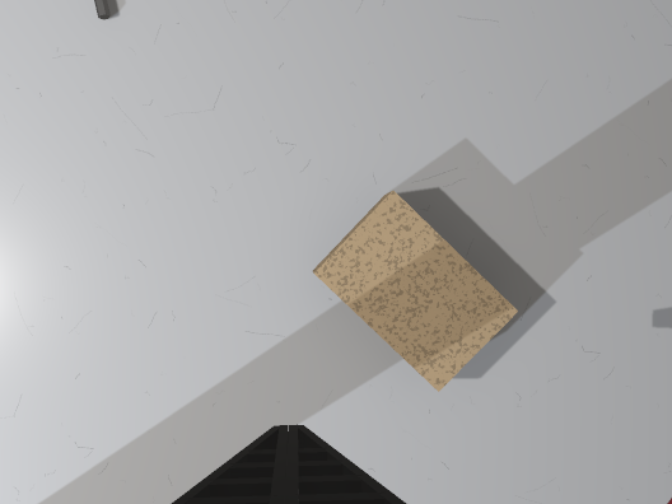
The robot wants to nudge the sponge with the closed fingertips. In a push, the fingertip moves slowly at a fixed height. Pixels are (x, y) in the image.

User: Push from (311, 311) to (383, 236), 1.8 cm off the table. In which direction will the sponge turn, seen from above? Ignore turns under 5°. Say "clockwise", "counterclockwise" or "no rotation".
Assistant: clockwise
